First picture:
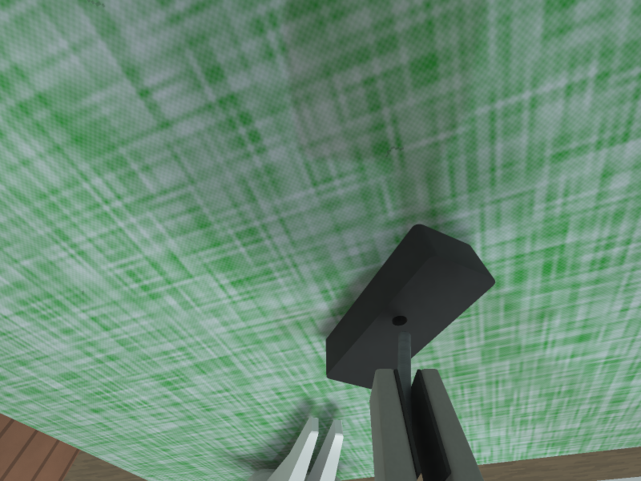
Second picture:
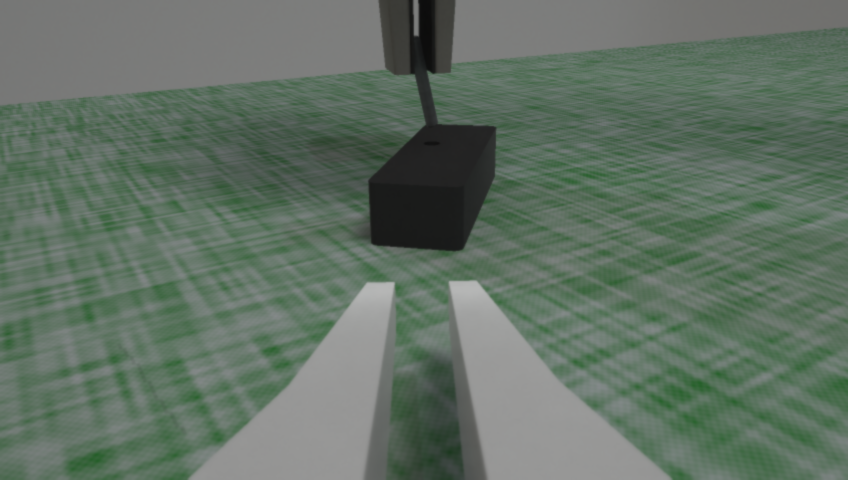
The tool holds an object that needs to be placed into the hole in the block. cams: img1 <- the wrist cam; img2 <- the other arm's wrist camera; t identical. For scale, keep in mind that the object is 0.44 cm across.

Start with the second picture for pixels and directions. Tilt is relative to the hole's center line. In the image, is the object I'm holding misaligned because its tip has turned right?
Yes

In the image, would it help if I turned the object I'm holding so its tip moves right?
No

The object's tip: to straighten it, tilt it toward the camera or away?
Toward, by 8°.

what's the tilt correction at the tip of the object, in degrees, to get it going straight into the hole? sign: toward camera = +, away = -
+8°

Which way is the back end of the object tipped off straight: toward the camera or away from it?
The back end is tipped toward the camera.
